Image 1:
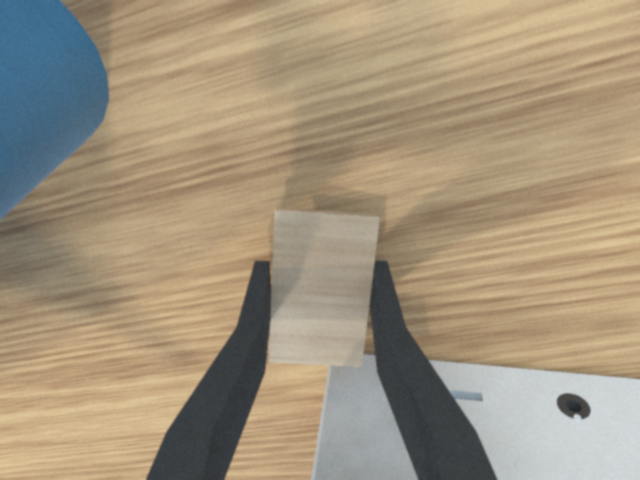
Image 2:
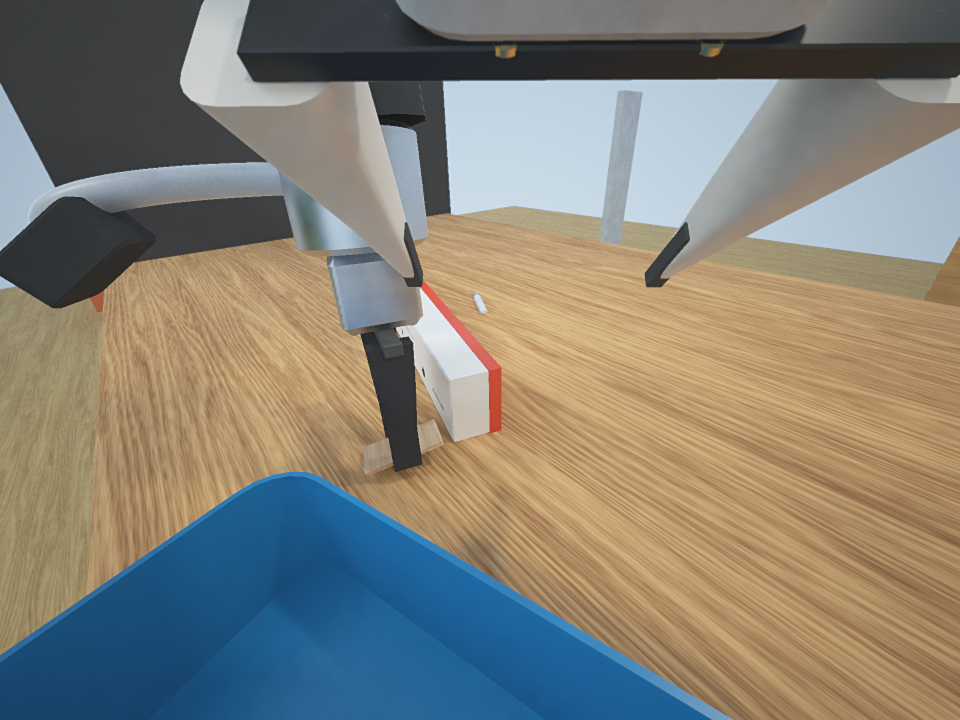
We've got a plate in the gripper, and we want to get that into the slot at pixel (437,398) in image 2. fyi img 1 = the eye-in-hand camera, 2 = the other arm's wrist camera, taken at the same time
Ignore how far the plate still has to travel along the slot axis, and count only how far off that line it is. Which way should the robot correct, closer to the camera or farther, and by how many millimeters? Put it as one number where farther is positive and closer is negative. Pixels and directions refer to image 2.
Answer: +30.3 mm
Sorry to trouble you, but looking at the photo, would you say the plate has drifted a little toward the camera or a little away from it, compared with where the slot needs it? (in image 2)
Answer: toward
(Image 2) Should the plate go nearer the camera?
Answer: No
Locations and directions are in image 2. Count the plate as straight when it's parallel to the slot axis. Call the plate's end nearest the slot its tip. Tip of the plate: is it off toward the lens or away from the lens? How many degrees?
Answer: Toward the lens, 9°
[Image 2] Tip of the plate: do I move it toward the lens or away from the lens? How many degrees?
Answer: Away from the lens, 9°
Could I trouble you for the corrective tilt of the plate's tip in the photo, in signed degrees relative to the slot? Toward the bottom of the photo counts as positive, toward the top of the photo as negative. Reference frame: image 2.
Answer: +7°
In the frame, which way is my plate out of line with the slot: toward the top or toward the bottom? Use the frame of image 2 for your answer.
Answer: bottom
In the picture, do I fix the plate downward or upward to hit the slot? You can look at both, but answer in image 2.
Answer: Fix it upward in the picture.
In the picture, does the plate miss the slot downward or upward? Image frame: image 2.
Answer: It misses downward in the picture.
